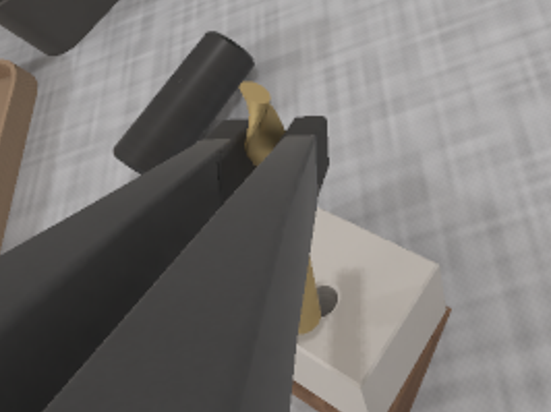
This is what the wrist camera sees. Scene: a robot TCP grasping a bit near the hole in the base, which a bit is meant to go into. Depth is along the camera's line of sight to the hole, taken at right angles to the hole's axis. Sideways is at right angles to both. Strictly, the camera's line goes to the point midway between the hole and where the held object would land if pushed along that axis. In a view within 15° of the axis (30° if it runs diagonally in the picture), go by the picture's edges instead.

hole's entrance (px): x=320, y=299
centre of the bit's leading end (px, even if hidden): x=304, y=319
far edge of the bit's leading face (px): x=300, y=307
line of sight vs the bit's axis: 32.6°
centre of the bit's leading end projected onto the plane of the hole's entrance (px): x=306, y=326
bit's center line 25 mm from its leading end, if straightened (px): x=285, y=266
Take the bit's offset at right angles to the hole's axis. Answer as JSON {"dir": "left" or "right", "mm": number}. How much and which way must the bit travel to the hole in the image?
{"dir": "right", "mm": 6.3}
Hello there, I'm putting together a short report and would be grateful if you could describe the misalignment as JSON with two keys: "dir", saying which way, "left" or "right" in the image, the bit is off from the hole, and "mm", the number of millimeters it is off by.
{"dir": "left", "mm": 6.3}
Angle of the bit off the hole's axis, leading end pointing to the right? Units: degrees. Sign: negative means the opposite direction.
-4.2
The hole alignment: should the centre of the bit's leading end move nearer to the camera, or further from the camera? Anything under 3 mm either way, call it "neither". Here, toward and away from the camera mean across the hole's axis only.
further
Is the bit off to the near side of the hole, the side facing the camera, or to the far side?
near
